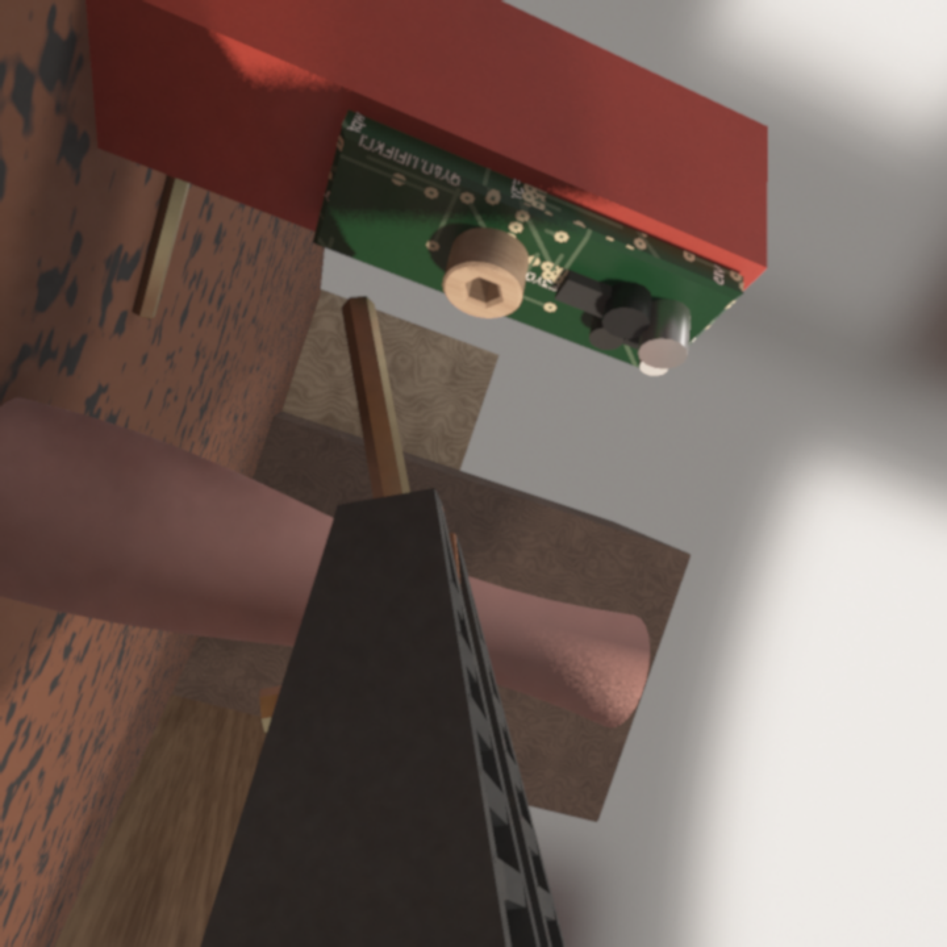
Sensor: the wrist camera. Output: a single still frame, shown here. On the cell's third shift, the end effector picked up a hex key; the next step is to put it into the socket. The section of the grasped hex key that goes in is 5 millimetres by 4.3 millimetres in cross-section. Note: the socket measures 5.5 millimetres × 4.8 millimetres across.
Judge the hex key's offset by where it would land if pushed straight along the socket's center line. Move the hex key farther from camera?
No
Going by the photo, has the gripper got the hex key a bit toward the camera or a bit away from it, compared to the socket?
A bit away from the camera, 7.1 mm.
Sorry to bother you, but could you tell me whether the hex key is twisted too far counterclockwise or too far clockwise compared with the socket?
Counterclockwise
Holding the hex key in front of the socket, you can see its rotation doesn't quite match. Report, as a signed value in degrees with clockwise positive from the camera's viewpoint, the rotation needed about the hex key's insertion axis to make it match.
+13 degrees
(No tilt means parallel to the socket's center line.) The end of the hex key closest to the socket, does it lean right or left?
It leans left.
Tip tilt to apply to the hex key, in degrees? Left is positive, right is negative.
-23°
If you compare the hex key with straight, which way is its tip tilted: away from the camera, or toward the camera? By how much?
Toward the camera, 2 degrees
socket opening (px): (481, 293)
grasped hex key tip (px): (357, 303)
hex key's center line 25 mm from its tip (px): (384, 456)
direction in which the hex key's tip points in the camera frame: [-0.20, -0.91, 0.37]
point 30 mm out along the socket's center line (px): (441, 472)
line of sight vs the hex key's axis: 55°
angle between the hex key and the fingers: 11°
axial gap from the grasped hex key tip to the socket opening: 2.6 mm
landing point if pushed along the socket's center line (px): (361, 290)
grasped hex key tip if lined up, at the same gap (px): (478, 306)
